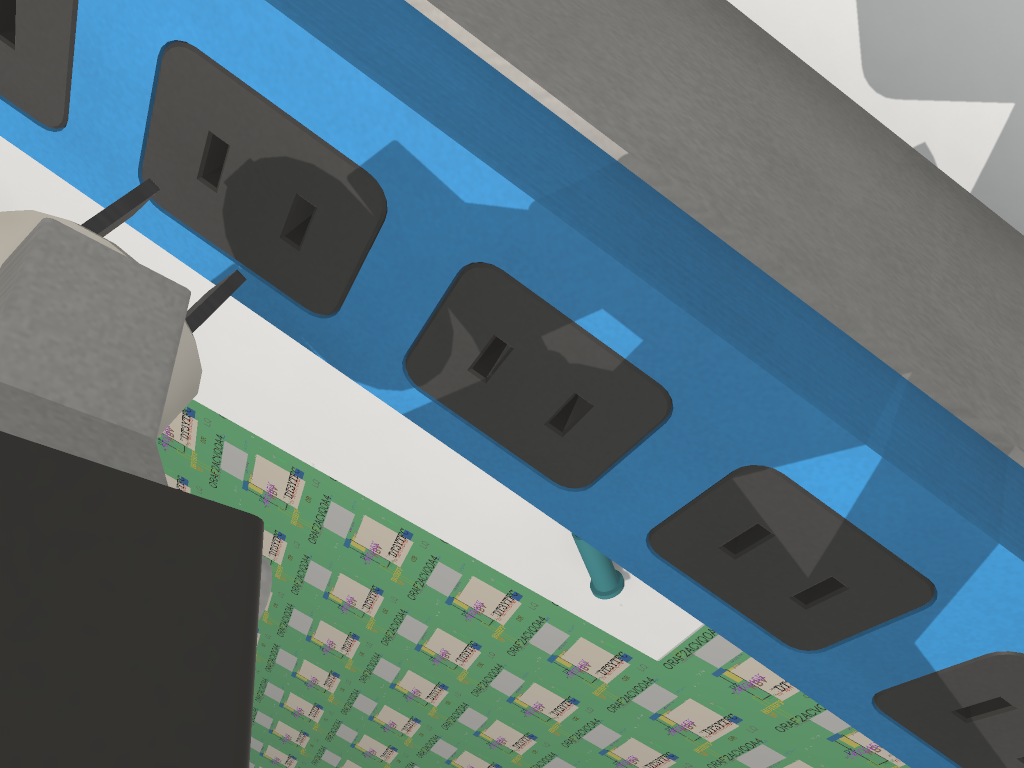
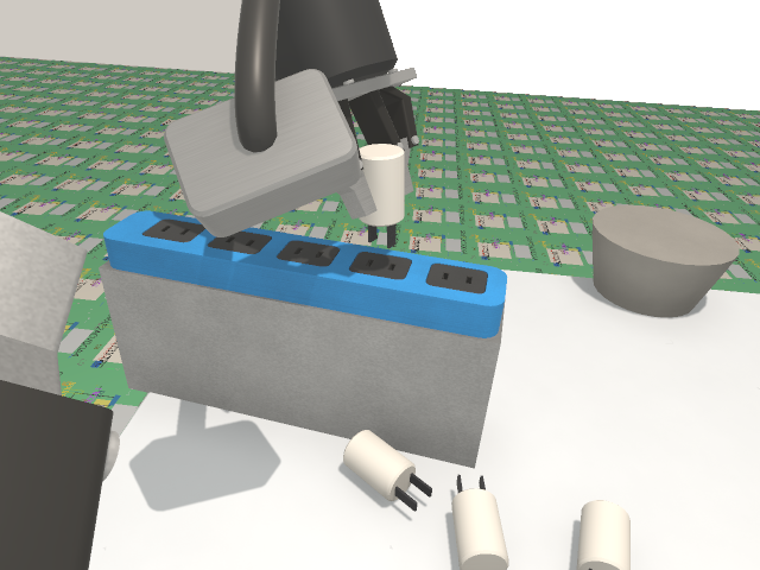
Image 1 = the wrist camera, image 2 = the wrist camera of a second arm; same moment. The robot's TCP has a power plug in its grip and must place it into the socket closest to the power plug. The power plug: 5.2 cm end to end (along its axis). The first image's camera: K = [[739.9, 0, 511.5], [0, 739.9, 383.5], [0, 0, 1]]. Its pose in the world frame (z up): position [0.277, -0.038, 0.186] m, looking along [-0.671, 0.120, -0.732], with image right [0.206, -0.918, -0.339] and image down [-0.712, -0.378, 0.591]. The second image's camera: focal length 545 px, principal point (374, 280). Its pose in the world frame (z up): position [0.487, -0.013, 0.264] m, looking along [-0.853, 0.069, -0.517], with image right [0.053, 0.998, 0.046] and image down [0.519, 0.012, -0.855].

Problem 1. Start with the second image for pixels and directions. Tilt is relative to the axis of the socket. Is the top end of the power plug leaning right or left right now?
Left
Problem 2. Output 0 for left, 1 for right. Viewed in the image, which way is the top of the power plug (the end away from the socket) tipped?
0
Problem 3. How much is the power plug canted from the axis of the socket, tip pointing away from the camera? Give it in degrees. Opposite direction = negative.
-0.7
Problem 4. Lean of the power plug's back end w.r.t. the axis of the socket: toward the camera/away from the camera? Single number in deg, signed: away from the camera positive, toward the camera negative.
0.7
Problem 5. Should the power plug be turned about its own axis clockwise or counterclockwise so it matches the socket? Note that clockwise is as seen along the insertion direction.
Counterclockwise
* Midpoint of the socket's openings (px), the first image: (255, 193)
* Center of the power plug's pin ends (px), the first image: (187, 241)
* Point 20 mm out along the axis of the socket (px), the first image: (144, 268)
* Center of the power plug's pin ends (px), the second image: (382, 243)
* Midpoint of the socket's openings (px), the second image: (381, 264)
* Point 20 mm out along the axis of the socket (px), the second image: (383, 232)
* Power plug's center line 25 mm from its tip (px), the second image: (381, 200)
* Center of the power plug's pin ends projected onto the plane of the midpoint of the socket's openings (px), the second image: (380, 264)
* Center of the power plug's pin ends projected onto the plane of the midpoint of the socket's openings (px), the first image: (256, 194)
